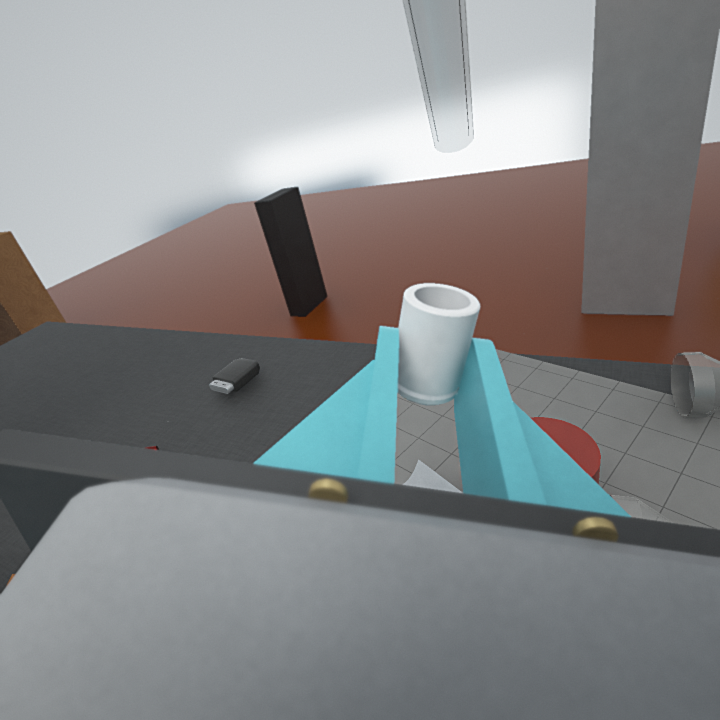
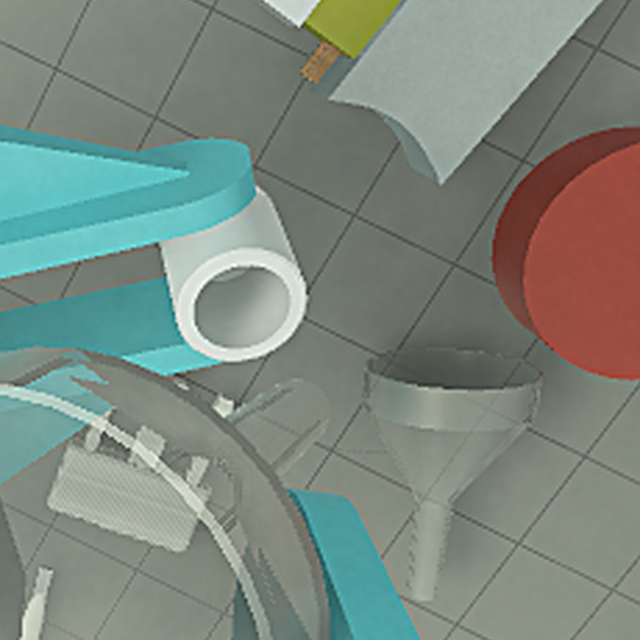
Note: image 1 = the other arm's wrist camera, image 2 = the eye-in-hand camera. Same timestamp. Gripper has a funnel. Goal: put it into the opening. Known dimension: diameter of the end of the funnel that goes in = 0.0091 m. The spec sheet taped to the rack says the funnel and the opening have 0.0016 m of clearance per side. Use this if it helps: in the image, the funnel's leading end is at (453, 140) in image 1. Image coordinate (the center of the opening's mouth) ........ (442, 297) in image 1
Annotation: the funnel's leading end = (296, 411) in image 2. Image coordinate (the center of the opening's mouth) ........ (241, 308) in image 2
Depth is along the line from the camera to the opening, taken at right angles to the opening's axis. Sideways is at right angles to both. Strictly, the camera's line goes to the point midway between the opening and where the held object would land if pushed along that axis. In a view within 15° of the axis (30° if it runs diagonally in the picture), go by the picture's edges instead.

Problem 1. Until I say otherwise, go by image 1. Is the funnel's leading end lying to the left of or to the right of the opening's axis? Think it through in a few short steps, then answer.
Leading end at (453, 140), opening at (442, 297)
Gap along the axis ≈ 30.5 mm
Pushed straight in, it lands at (425, 292)
Its miss has a component of 17.8 px to the left
Scale that way ≈ 4.63 px/mm
Offset = 17.8 / 4.63 = 3.8 mm
=> Left
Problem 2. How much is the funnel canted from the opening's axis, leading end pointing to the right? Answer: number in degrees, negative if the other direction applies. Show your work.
Leading end at (453, 140)
20 mm back along its center line: (437, 20)
If it were straight, that would be at (479, 5)
The difference has a component of 36.3 px to the left
At about 6.42 px/mm, that's 36.3 / 6.42 = 5.7 mm
Its back end leans asin(5.7 / 20) = 17° that way, so its leading end points to the right
=> 17
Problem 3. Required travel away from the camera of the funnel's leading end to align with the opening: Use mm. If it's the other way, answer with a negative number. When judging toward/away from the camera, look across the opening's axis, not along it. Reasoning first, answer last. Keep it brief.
Image 1: leading end at (453, 140), opening at (442, 297)
Image 2: leading end at (296, 411), opening at (241, 308)
Let g be the gap along the axis, d the offset away from image 1's camera, and s the offset to the right in image 1
s ≈ -3.9 mm
In image 1 it looks 28.7 mm out along the axis: 0.93 g + 0.38 d + 0.01 s = 28.7
In image 2 it looks 2.3 mm across the axis (right is positive): 0.97 d - 0.23 s = 2.3
Solving: g = 30.3 mm, d = 1.4 mm
=> -1.4
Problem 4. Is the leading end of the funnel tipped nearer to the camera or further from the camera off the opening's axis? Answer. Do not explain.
Further
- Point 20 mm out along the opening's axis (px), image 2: (266, 390)
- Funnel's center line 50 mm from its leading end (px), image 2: (83, 586)
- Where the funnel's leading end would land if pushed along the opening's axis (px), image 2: (252, 280)
